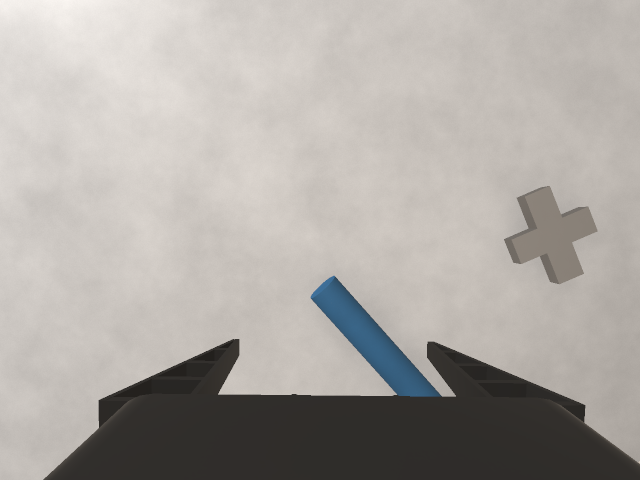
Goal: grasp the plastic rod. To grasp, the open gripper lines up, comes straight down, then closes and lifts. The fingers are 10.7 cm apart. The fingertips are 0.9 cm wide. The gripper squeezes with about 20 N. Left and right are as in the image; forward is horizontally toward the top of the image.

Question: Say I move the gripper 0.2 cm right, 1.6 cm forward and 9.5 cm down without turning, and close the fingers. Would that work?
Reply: No
